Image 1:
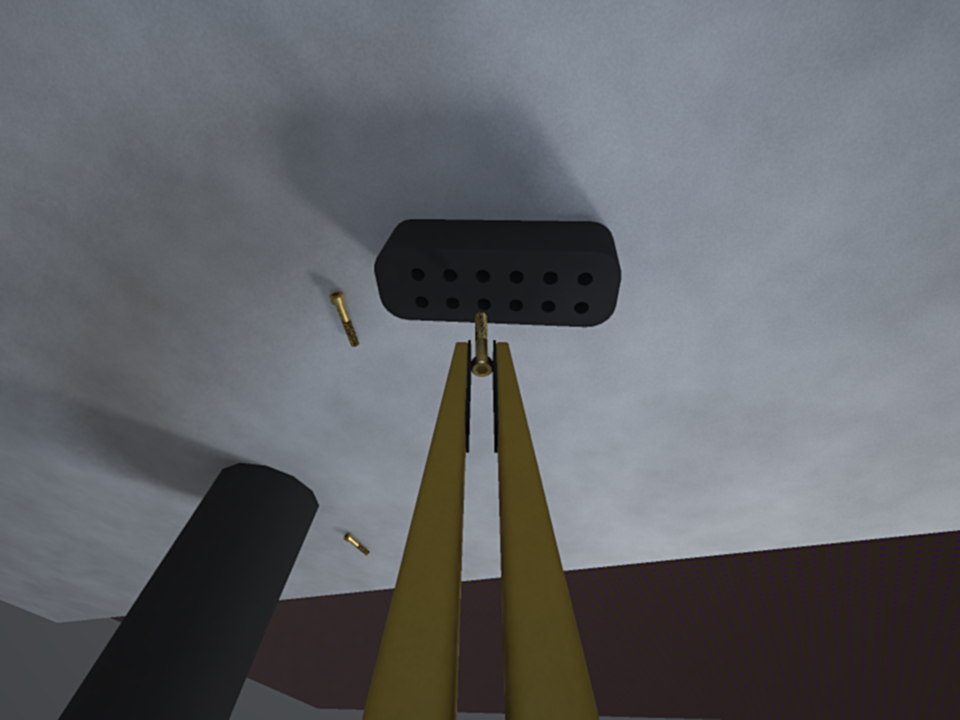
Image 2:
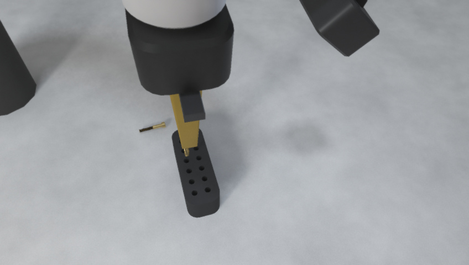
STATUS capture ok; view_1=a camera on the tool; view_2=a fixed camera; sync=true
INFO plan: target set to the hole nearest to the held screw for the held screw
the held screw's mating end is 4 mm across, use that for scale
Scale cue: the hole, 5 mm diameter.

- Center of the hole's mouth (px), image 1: [484, 304]
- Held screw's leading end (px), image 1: [480, 316]
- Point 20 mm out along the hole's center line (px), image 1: [476, 339]
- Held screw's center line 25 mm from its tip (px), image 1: [482, 366]
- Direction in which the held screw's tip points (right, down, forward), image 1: [-0.01, -0.64, 0.76]
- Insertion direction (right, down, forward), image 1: [0.12, -0.65, 0.75]
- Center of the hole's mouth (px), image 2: [186, 160]
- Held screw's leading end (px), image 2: [186, 154]
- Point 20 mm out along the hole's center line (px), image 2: [184, 147]
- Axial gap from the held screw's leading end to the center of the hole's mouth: 9.0 mm
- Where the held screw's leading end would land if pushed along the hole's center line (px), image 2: [187, 160]
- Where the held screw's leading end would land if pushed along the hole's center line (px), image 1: [484, 301]
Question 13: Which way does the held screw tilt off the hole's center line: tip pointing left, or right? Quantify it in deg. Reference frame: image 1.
Left, 7 degrees
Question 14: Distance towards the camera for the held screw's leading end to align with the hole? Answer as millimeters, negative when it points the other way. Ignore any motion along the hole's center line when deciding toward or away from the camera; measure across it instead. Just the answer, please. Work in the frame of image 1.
-1.1
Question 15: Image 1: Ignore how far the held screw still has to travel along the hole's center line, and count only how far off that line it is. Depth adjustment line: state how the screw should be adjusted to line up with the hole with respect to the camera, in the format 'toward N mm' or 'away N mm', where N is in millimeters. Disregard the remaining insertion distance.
away 1.1 mm
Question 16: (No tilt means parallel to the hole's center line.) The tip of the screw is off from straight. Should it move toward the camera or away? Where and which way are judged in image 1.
toward
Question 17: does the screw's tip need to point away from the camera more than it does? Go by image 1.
no
